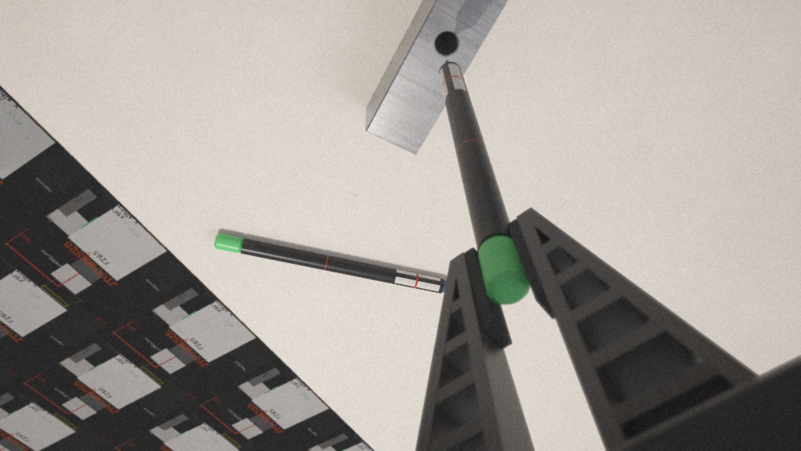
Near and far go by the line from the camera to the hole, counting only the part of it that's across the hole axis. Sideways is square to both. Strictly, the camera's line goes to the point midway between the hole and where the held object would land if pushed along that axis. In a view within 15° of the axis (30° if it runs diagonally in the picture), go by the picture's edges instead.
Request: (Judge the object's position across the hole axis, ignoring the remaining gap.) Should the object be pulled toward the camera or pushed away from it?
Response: pulled
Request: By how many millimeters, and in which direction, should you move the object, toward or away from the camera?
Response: 1.7 mm toward the camera
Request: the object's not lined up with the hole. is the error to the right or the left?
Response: to the left
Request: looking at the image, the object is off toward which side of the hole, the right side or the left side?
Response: the left side
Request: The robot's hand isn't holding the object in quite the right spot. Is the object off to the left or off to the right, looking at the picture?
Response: It's off to the left.
